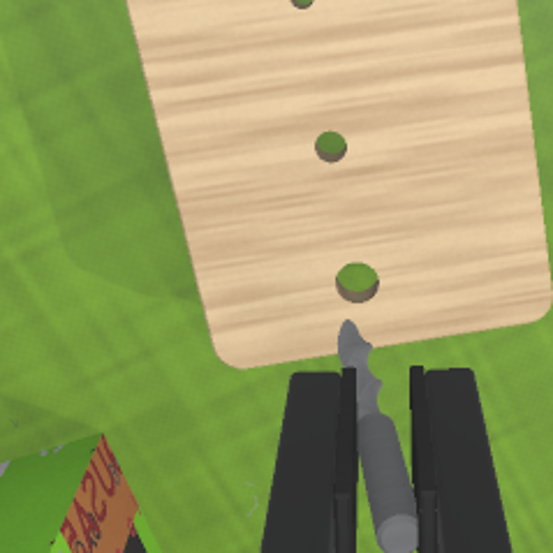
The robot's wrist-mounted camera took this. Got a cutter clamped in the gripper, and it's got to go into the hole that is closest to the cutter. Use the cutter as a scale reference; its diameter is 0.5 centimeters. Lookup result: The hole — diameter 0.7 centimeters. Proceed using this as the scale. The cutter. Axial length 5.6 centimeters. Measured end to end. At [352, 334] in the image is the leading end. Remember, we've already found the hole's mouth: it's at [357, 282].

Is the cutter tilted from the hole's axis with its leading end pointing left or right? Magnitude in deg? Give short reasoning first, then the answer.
Leading end at [352, 334]
50 mm back along its center line: [394, 509]
If it were straight, that would be at [345, 514]
The difference has a component of 48.6 px right
At about 9.33 px/mm, that's 48.6 / 9.33 = 5.2 mm
Its rear end leans asin(5.2 / 50) = 6° that way, so its leading end points left
So: Left, 6°
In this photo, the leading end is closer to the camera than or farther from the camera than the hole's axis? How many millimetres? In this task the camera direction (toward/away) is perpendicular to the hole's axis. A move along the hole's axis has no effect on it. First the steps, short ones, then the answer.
Leading end at [352, 334], hole at [357, 282]
Gap along the axis ≈ 20.1 mm
Pushed straight in, it lands at [353, 286]
Its miss has a component of 3.4 px farther from the camera
Scale that way ≈ 5.85 px/mm
Offset = 3.4 / 5.85 = 0.6 mm
So: Farther, 0.6 mm
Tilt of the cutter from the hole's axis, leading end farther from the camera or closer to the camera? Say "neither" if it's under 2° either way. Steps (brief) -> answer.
If it were straight, the cutter would be seen about 23° from end-on
It's seen about 23° from end-on
Its rear end leans 23 - 23 = 0°
So: neither
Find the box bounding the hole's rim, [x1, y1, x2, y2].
[335, 262, 379, 303]
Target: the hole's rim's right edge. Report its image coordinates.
[379, 283]
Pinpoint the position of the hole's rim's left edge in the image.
[335, 282]
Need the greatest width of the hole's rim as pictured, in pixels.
44 px
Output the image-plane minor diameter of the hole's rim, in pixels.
41 px
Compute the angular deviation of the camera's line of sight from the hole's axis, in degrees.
20°
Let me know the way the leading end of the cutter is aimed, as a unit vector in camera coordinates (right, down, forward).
[-0.20, -0.39, 0.90]
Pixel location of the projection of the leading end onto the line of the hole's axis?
[355, 331]
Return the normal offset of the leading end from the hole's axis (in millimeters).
0.8 mm
